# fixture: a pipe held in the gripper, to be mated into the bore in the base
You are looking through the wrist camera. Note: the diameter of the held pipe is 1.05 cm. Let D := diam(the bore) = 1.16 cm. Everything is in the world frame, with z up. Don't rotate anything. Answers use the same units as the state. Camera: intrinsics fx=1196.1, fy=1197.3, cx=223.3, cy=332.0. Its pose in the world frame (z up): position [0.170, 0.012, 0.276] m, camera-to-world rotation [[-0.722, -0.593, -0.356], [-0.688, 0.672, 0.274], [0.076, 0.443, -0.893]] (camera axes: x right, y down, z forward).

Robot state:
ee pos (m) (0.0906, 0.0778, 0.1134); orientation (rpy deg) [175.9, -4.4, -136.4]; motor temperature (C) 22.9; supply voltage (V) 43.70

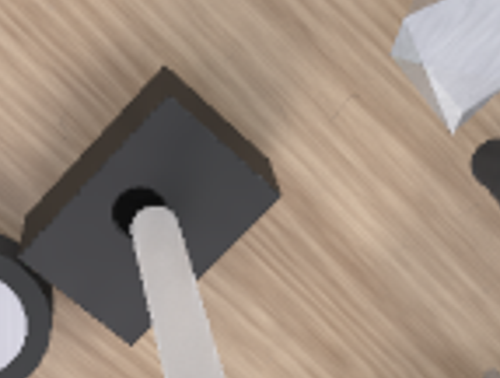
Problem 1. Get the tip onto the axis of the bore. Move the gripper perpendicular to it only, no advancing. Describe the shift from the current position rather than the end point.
(0.0044, -0.0001, 0.0000)
